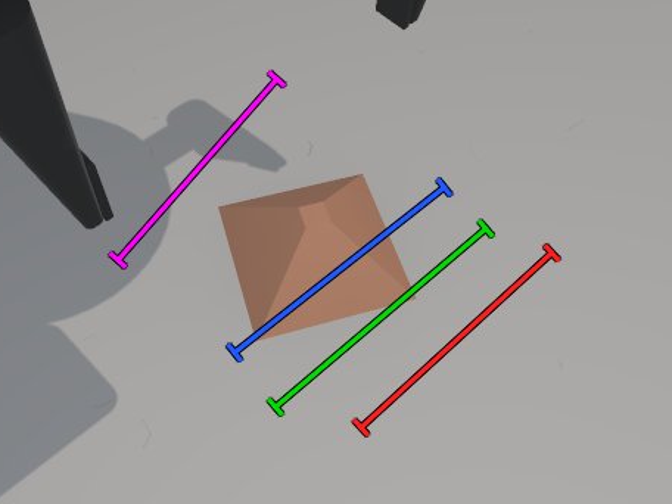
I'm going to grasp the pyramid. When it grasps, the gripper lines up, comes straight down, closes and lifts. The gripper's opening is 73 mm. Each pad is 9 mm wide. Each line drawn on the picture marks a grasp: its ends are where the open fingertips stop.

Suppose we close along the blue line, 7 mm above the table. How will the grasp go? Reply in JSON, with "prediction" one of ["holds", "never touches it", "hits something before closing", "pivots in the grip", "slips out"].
{"prediction": "slips out"}
